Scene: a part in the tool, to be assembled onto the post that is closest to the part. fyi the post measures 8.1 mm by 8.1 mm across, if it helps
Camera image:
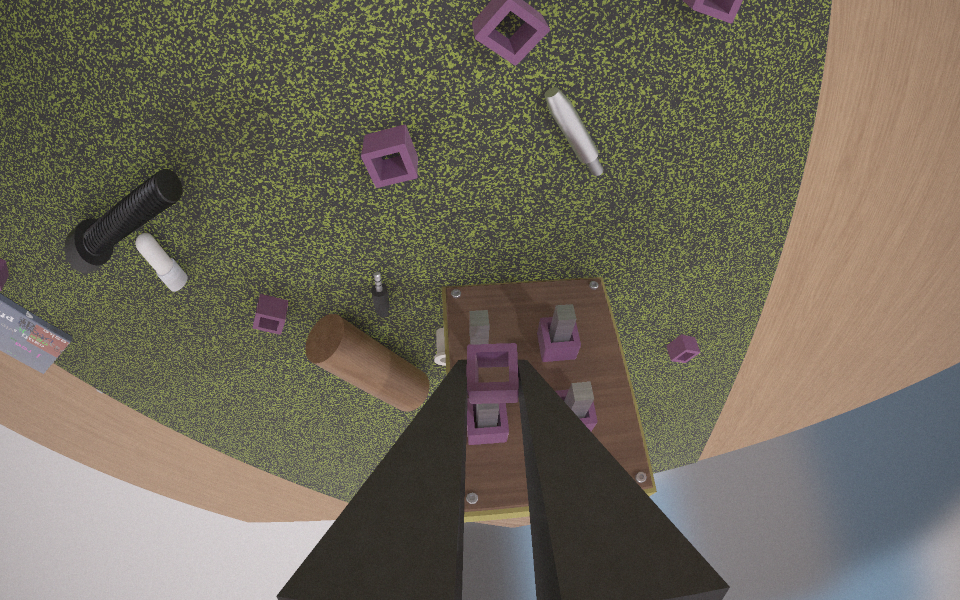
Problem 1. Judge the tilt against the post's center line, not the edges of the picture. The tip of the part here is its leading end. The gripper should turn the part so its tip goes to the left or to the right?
So the tip goes to the left.
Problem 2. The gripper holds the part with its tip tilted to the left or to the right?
The tip is tilted to the right.
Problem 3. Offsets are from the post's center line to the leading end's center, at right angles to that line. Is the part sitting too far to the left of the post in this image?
No
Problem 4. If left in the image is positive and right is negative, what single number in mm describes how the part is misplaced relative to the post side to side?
-1.8 mm
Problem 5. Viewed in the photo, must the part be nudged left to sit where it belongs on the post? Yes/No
Yes
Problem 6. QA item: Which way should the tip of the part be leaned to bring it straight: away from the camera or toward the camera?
The tip should be leaned 4° toward the camera.
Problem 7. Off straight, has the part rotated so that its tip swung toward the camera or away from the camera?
Away from the camera
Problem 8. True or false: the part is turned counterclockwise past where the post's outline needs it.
False
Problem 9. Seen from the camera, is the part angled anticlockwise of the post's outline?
No
